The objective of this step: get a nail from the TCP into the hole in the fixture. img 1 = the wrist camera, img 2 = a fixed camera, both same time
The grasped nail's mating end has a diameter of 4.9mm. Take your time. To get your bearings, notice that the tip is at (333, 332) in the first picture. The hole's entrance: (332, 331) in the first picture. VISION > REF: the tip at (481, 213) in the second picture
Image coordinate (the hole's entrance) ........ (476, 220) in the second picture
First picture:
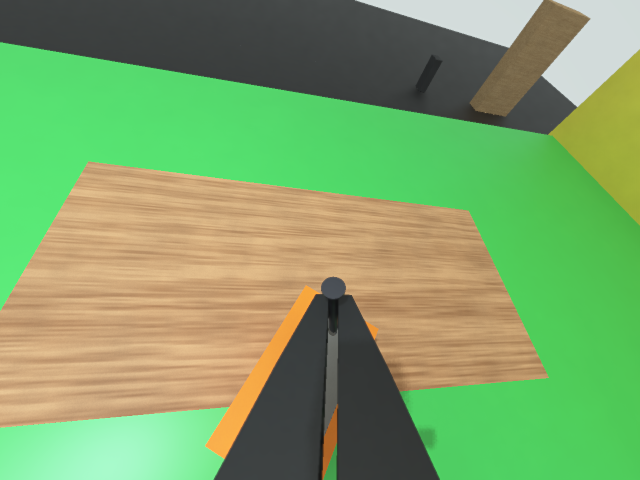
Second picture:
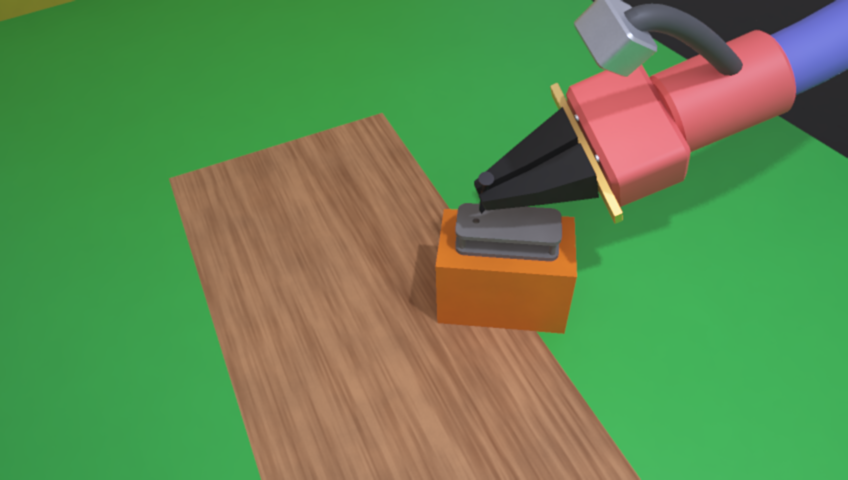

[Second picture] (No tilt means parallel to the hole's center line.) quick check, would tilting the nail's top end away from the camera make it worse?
no
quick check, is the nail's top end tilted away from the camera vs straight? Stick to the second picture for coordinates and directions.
no
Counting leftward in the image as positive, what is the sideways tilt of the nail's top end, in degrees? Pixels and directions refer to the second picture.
-2.2°
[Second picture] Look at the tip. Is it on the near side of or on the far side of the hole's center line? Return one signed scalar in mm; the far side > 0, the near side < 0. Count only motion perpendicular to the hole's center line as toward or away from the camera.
-0.5
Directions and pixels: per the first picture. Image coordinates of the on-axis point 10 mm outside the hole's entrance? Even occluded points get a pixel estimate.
(337, 326)
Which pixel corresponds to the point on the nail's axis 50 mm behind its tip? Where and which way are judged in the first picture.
(333, 290)
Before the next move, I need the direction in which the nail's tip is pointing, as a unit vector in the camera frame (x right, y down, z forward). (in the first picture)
[0.01, 0.64, 0.77]
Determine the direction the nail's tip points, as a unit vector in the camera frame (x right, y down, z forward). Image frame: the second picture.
[0.02, 0.42, 0.91]
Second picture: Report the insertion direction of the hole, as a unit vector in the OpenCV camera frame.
[0.03, 0.67, 0.74]
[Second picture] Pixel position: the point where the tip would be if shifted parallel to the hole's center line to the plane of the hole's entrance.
(481, 221)
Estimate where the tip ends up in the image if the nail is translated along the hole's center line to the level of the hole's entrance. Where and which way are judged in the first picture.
(329, 336)
